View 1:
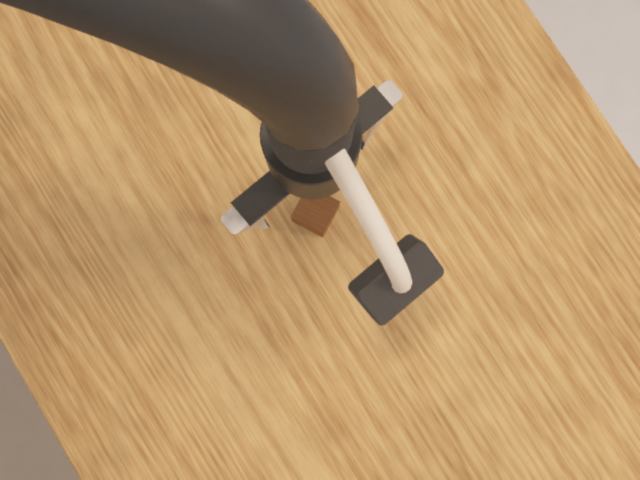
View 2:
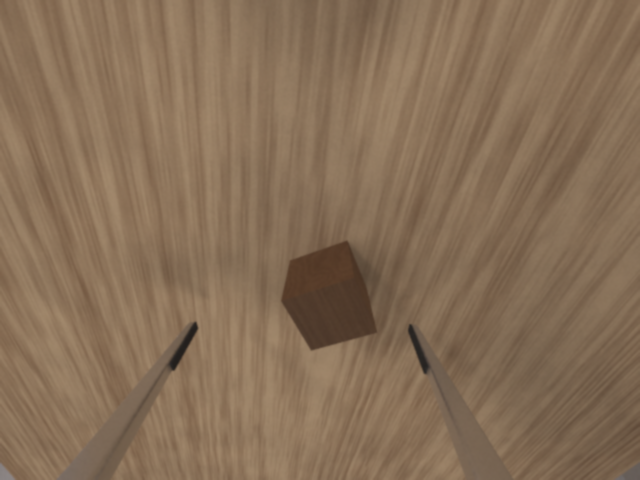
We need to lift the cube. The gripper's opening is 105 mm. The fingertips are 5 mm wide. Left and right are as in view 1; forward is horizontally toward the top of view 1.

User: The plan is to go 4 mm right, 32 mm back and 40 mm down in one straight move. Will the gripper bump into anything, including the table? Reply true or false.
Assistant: true
